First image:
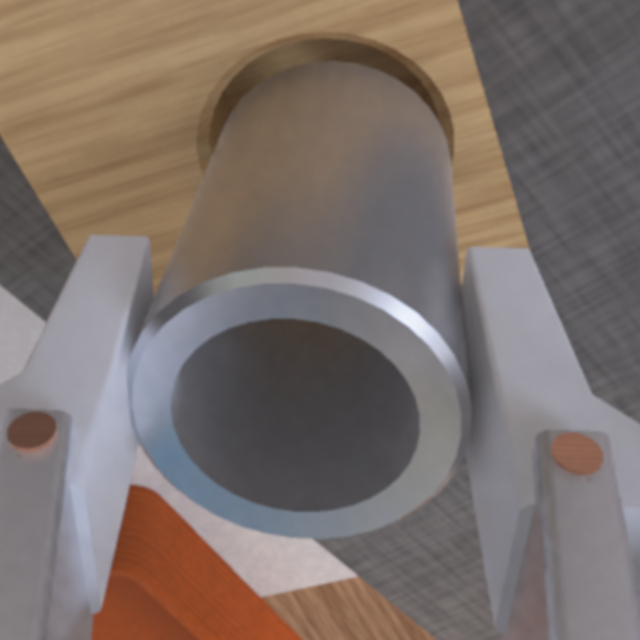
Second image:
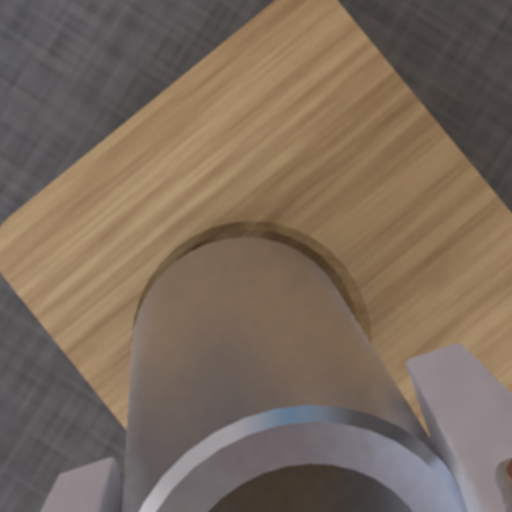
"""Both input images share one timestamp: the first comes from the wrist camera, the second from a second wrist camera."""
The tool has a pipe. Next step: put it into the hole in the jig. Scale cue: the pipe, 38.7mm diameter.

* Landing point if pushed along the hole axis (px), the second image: [242, 336]

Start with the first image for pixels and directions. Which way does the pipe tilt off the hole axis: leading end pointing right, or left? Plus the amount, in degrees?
4° right

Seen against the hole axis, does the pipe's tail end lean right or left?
Left
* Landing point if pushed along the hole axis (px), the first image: [332, 156]
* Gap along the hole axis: 4.5 mm
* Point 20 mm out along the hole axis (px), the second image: [253, 385]
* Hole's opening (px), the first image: [324, 149]
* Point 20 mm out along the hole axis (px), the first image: [324, 219]
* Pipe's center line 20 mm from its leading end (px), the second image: [256, 401]
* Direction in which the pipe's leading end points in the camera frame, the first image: [0.13, -0.46, 0.88]

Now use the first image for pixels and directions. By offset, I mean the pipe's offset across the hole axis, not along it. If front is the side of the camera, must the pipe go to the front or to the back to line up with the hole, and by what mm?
To the front, 1.3 mm.

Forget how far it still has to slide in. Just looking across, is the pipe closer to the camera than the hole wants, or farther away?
farther away
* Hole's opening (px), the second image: [251, 341]

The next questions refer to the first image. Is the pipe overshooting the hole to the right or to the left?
right
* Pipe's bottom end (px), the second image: [242, 345]
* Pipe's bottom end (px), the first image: [332, 171]

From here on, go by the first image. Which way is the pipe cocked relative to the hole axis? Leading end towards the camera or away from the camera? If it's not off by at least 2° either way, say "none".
Away

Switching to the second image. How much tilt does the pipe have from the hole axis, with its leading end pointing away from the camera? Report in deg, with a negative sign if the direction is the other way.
-4
